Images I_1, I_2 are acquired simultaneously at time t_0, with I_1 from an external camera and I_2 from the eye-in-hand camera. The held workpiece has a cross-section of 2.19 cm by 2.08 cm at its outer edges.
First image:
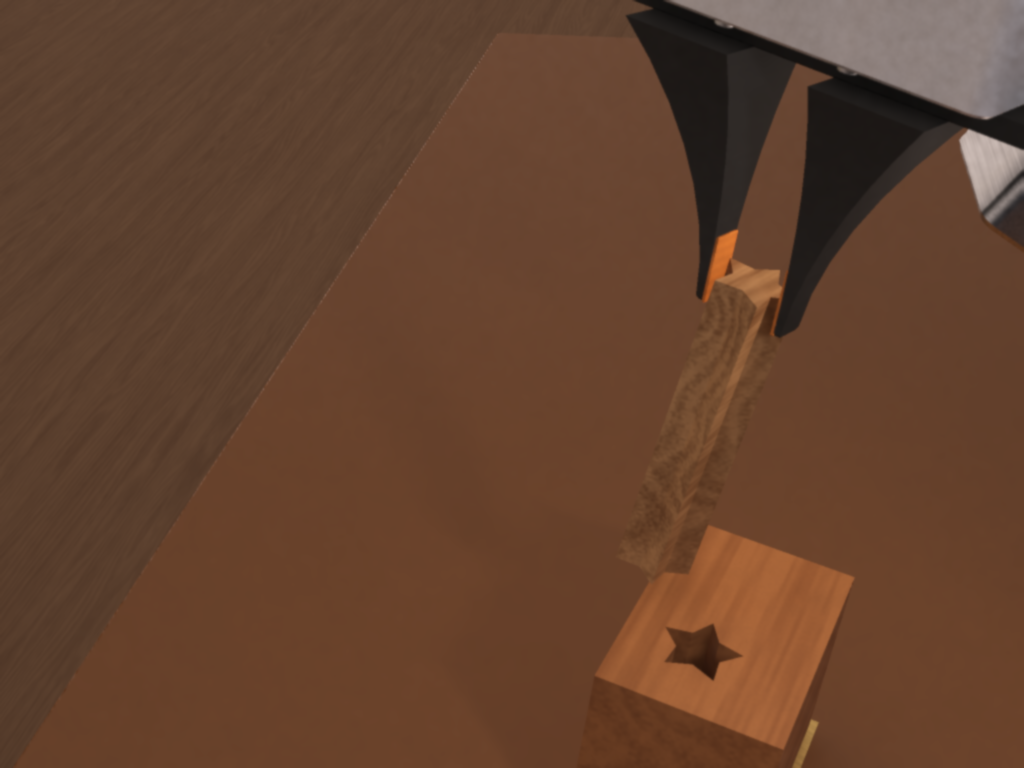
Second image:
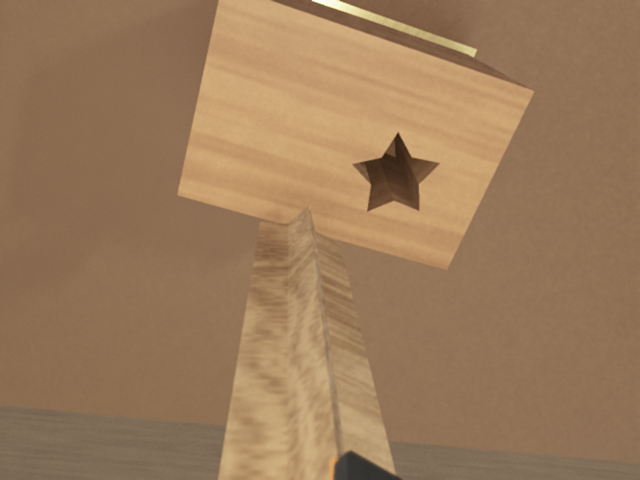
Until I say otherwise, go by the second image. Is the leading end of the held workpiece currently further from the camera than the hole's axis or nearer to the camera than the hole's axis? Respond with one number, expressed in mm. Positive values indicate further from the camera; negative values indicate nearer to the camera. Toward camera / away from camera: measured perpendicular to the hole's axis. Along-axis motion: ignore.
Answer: +11.5
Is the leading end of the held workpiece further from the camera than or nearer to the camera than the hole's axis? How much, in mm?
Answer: further, 11.5 mm
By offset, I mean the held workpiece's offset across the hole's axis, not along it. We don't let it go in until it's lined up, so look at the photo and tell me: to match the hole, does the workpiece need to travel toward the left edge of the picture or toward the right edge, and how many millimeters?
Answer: Toward the right edge, 28.7 mm
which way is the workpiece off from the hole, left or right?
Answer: left
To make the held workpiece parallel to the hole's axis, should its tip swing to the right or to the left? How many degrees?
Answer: right, 3°
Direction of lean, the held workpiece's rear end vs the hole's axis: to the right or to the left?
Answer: right
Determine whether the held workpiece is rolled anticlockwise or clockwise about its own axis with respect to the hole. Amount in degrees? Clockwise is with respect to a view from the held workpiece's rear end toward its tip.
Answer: clockwise, 17°
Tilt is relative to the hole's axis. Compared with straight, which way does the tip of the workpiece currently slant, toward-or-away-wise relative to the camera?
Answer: Away from the camera
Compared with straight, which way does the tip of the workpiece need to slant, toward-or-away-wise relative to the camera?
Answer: Toward the camera
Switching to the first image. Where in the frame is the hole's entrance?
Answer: (699, 649)
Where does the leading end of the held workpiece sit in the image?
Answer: (652, 557)
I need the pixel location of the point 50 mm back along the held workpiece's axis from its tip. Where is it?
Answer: (701, 427)
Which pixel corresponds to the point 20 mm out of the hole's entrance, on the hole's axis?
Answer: (712, 596)
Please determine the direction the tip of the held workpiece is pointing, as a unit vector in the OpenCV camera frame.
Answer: [-0.22, 0.78, 0.59]
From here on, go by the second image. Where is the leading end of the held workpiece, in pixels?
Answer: (296, 244)
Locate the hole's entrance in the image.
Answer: (395, 177)
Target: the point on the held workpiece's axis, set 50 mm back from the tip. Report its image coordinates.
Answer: (299, 345)
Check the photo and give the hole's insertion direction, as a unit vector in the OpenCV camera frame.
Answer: [-0.02, -0.45, 0.89]
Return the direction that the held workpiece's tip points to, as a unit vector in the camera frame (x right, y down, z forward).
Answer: [-0.05, -0.35, 0.93]
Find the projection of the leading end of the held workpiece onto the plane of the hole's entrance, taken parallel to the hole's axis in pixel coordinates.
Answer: (297, 230)
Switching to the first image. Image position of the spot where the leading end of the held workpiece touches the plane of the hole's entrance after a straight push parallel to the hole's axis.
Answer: (647, 579)
